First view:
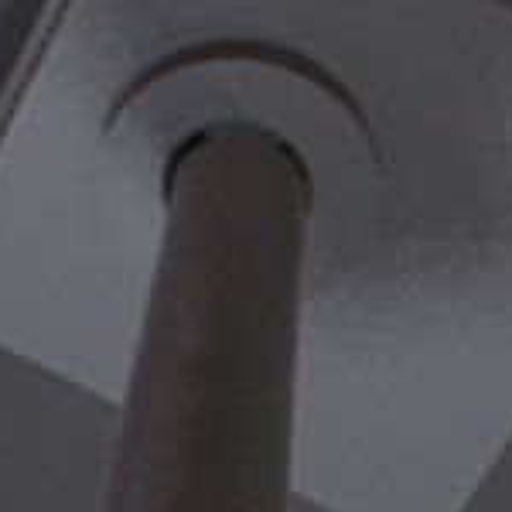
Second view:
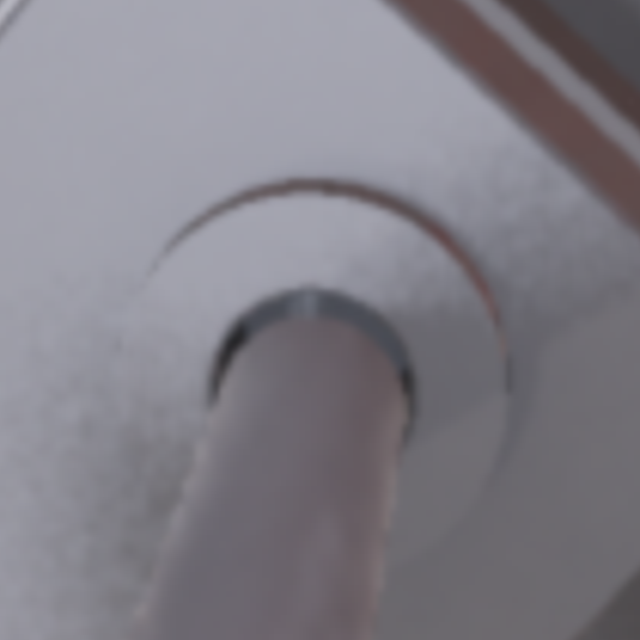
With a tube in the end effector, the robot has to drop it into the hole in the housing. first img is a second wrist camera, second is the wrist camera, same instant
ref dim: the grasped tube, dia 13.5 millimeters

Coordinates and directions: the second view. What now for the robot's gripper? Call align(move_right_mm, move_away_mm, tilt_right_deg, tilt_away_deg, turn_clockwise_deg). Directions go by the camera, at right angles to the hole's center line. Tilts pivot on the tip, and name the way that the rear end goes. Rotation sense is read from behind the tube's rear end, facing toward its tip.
align(-0.3, -0.4, 0, 0, 0)
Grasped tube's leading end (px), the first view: (238, 197)
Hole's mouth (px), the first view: (235, 190)
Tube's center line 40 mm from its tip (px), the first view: (206, 420)
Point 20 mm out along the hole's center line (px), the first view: (221, 285)
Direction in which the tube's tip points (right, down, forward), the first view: [0.20, -0.32, 0.93]
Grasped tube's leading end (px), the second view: (313, 408)
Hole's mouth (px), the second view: (312, 393)
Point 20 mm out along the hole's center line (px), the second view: (293, 469)
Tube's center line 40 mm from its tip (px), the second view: (269, 579)
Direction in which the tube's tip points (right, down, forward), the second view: [0.01, -0.43, 0.90]
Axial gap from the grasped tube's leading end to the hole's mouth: 2.2 mm
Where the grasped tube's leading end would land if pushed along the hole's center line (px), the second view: (315, 400)
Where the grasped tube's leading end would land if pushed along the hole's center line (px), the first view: (240, 188)
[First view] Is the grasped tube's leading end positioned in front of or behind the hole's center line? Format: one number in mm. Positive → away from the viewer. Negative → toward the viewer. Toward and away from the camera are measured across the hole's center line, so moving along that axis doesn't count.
-0.3
